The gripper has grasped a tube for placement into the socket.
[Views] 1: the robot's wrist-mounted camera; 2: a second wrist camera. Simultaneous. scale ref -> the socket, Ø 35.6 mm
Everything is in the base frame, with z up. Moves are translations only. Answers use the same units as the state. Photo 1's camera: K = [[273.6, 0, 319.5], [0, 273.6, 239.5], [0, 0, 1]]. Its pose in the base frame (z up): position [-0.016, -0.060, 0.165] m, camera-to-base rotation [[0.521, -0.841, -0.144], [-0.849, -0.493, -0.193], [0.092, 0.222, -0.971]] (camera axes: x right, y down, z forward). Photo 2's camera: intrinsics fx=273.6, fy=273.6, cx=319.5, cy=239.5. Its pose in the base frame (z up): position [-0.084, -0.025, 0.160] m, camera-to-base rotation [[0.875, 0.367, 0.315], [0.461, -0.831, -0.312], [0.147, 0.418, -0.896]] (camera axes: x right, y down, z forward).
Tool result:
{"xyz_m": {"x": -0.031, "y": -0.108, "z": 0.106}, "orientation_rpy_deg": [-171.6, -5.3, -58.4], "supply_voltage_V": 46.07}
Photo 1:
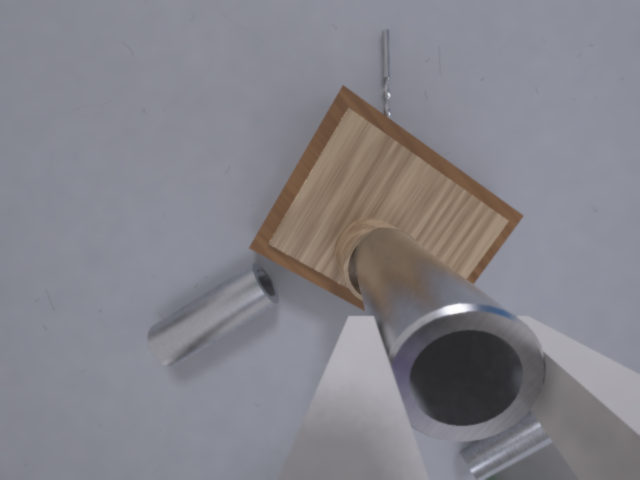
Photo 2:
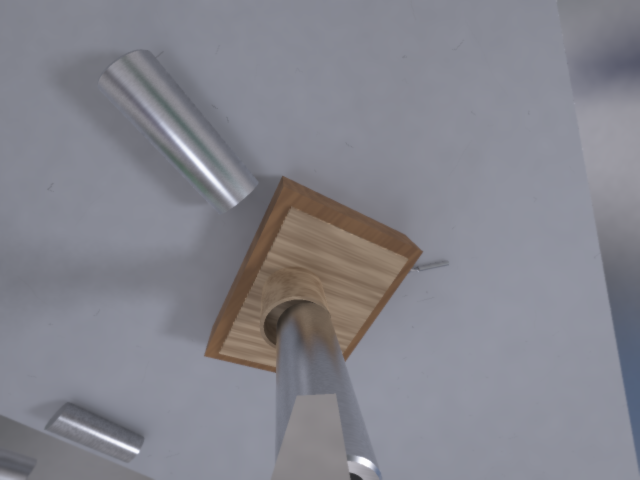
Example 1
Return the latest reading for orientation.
[-171.6, -5.3, -58.4]
